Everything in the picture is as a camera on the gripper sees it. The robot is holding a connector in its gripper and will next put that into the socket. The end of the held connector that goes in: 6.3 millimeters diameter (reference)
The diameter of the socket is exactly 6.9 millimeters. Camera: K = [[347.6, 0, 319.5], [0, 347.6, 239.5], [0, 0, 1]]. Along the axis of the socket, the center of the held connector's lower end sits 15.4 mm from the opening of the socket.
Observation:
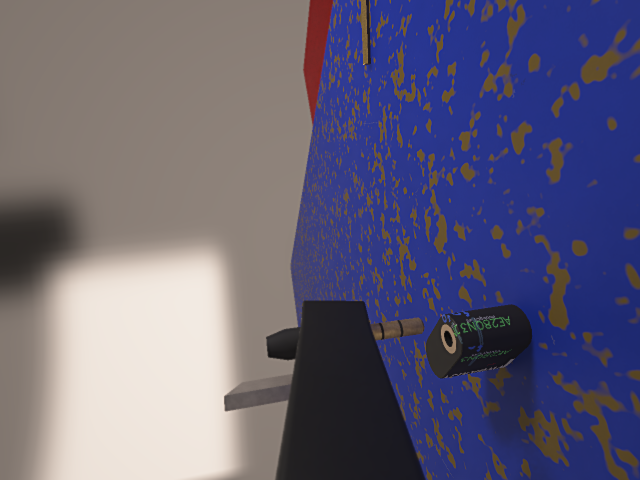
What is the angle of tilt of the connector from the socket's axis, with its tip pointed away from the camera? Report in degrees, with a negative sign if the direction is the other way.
-1
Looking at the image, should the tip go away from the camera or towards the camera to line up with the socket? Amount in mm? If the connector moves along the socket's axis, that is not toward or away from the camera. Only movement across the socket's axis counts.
away, 11.7 mm
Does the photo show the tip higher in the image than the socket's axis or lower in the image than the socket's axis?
higher
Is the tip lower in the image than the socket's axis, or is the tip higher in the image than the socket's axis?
higher
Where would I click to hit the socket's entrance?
[448, 338]
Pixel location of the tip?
[421, 325]
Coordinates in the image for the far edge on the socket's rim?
[444, 339]
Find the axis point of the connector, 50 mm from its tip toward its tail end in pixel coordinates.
[295, 343]
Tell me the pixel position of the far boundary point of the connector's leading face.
[419, 325]
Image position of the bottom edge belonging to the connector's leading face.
[423, 331]
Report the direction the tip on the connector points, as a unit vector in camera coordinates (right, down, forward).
[0.98, -0.10, 0.14]
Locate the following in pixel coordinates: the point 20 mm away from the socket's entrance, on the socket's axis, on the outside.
[404, 346]
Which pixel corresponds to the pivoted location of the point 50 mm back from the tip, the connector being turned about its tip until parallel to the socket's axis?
[295, 344]
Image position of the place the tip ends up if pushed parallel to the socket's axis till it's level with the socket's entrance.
[457, 319]
